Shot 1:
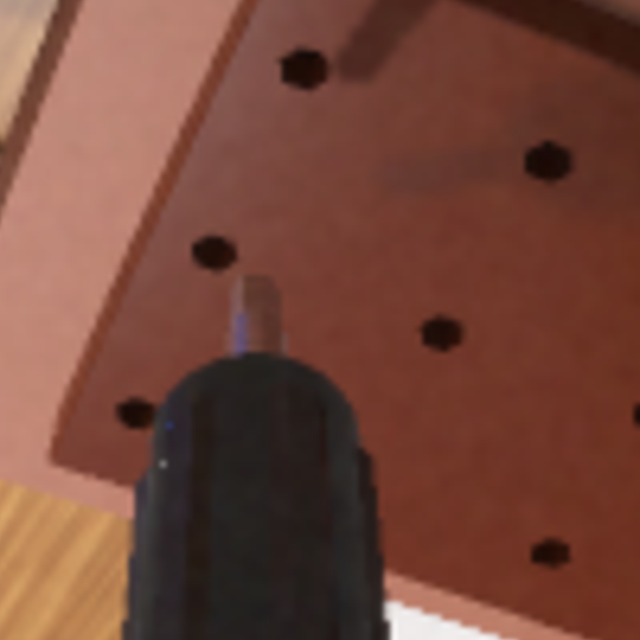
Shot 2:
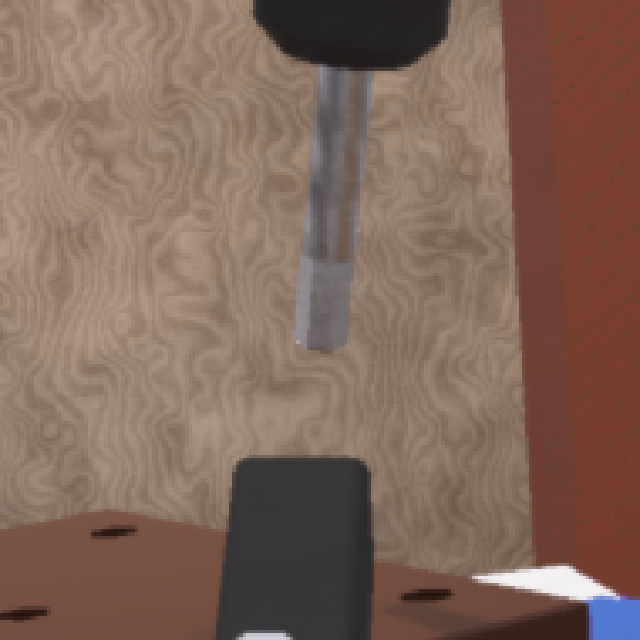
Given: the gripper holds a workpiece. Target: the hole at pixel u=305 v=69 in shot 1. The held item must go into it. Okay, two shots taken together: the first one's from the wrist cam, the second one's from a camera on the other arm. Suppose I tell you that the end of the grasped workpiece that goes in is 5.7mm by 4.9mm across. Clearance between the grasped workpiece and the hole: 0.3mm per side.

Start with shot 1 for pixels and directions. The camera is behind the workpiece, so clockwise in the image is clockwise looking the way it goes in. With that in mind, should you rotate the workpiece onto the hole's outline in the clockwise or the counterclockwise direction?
Rotate it in the clockwise direction.
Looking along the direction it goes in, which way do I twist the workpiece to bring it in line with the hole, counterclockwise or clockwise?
Twist it 21° clockwise.
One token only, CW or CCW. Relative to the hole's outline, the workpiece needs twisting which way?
CW
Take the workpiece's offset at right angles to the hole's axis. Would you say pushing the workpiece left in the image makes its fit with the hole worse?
Yes
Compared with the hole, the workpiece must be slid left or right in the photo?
Right
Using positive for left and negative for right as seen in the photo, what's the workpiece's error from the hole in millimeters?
+2 mm
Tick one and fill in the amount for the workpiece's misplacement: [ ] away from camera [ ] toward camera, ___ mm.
Away from camera, 13 mm
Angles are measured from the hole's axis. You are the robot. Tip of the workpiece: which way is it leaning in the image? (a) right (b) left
b
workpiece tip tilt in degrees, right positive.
-3
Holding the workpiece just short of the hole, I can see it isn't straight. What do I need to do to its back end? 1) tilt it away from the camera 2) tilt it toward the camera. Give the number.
1
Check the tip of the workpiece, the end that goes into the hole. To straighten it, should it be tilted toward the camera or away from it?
Toward the camera
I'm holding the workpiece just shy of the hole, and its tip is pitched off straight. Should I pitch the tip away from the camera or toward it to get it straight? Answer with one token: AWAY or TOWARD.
TOWARD
